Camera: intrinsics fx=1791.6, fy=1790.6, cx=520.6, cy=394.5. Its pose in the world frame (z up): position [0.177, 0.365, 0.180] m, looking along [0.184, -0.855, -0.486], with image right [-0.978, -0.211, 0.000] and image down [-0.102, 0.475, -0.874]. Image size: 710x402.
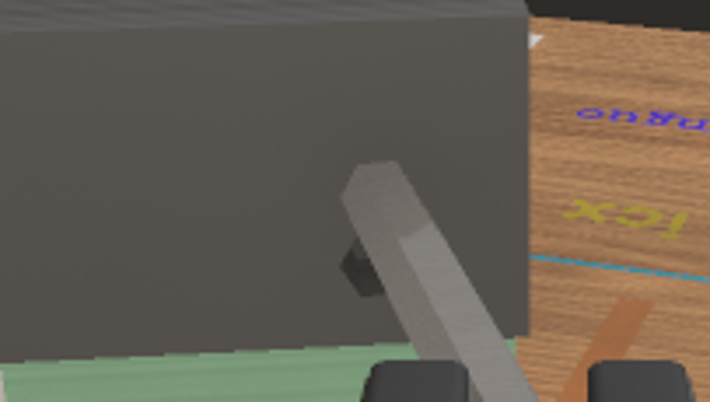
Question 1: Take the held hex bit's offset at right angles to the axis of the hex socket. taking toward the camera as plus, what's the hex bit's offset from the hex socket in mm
+8.1 mm
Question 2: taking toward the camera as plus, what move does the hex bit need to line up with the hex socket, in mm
-8.1 mm
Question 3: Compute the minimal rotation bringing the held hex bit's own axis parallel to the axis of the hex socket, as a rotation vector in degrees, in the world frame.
[0, 0, -9]
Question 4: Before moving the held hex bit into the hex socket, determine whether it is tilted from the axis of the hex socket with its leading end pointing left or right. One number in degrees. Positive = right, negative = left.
-9.2
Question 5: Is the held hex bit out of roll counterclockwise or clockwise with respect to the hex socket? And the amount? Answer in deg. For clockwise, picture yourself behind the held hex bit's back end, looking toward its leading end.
0.0 degrees
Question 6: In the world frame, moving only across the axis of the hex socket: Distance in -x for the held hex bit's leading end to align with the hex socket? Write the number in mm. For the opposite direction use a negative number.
-0.1
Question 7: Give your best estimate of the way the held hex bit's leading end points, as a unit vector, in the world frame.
[0.46, -0.89, 0.00]
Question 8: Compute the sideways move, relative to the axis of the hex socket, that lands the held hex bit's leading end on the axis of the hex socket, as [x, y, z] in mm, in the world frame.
[0.1, 0.0, -8.1]
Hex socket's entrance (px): (379, 264)
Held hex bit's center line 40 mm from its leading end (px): (477, 378)
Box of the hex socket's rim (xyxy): [341, 232, 416, 296]
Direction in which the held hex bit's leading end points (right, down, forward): [-0.27, -0.46, 0.84]
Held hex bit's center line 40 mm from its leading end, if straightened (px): (396, 388)
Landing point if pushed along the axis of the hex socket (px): (376, 189)
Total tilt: 9.2 degrees
